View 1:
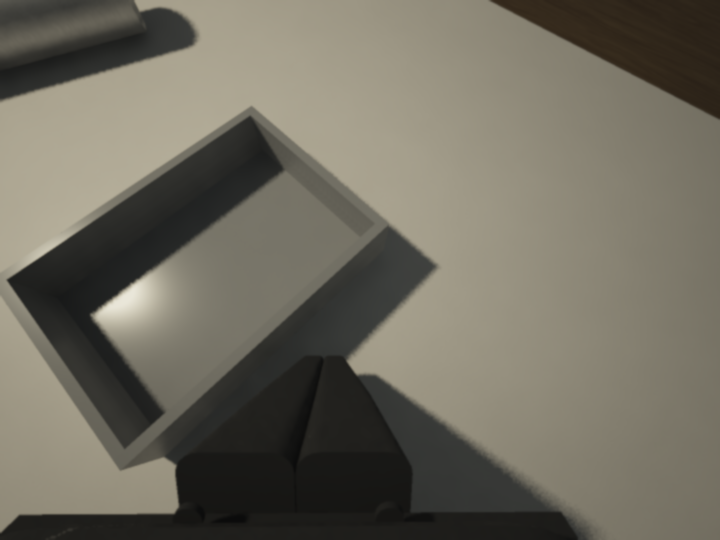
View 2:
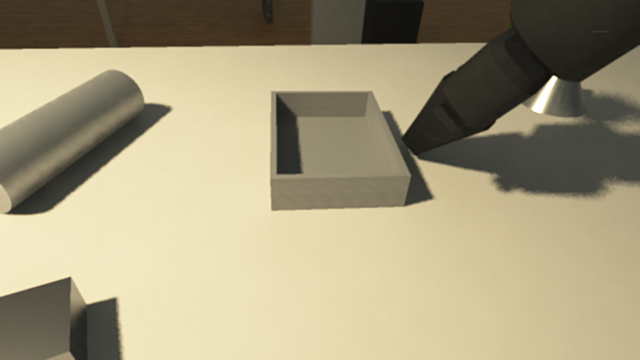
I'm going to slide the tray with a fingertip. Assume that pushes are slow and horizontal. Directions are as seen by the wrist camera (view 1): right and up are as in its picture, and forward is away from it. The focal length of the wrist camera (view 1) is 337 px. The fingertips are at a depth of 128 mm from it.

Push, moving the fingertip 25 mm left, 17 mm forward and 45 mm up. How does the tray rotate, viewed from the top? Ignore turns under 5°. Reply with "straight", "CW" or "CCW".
CCW

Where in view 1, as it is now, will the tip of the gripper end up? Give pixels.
(268, 257)

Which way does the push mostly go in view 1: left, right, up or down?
up

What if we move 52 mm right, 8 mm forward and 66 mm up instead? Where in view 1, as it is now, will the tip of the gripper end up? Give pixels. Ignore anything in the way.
(454, 204)
